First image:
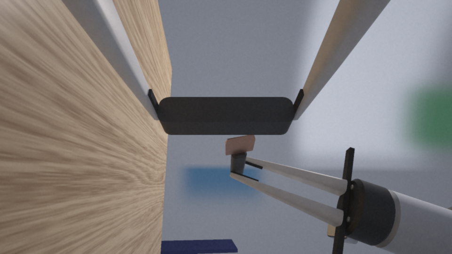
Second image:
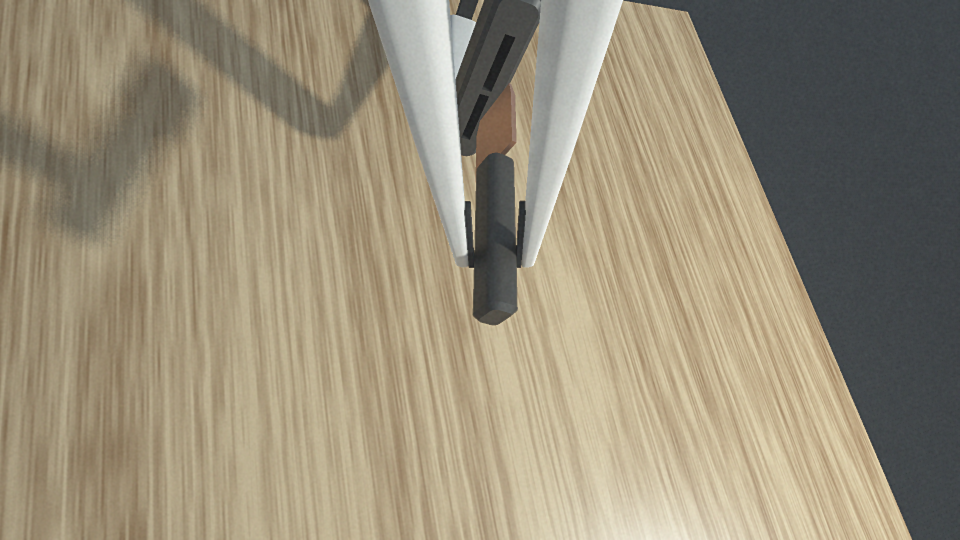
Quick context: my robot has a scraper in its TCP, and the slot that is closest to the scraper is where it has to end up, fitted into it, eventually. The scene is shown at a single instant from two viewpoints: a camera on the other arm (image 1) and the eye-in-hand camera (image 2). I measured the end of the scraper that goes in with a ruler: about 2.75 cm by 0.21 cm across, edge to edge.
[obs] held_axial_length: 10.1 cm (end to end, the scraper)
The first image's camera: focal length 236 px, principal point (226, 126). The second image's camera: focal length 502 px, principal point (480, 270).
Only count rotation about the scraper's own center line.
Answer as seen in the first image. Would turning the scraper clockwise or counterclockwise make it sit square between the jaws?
clockwise
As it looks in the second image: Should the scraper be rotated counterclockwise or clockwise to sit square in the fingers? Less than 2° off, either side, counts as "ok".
counterclockwise
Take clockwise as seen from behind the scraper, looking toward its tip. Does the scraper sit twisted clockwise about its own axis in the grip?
yes
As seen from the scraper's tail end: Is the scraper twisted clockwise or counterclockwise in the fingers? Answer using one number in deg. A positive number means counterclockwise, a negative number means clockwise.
-31.6
